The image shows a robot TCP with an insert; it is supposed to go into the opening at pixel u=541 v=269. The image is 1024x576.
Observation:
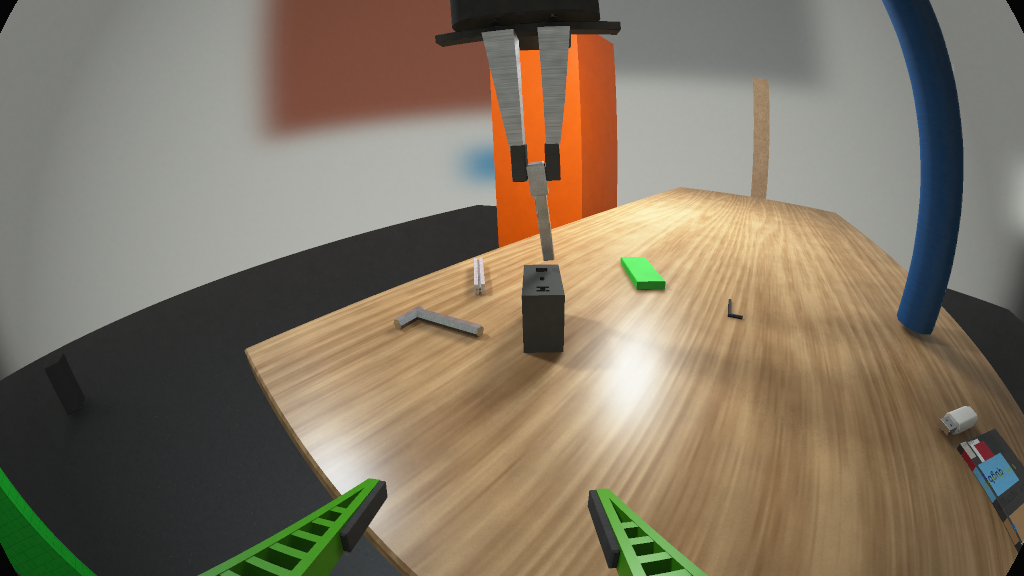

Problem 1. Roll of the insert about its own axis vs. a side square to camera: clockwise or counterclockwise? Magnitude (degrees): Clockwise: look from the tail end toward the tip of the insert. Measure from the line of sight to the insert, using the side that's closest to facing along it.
Unclear from this view: somewhere between 40.0 deg clockwise and 2.0 deg counterclockwise. I'd look again from closer, or from another side.
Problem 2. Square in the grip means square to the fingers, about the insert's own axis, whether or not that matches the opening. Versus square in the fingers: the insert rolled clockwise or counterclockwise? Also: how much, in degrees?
Unclear from this view: probably between 28.0 deg clockwise and 13.0 deg counterclockwise. A closer look or another angle would help.
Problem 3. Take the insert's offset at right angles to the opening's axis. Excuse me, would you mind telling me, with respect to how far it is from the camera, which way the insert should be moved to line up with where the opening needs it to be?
Nearer the camera
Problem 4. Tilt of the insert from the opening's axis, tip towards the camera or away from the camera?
Away
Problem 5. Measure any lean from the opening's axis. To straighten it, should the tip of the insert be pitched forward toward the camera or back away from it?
The tip should be pitched forward toward the camera.
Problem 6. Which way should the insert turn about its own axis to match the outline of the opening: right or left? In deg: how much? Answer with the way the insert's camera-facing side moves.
Can't tell exactly from this view: somewhere between 28.0 deg left and 13.0 deg right. A closer look or another angle would help.
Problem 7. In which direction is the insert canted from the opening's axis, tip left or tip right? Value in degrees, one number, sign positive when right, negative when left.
6.4
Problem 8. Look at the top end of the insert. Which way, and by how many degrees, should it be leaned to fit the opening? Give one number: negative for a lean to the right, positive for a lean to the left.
-6.4°
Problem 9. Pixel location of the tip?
[549, 258]
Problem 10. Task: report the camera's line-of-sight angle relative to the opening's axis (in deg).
70.9
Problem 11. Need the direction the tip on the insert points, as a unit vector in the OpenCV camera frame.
[0.17, 0.86, 0.48]
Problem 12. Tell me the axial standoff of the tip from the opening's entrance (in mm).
7.6
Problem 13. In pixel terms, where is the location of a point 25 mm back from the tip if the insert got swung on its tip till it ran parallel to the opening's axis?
[548, 224]
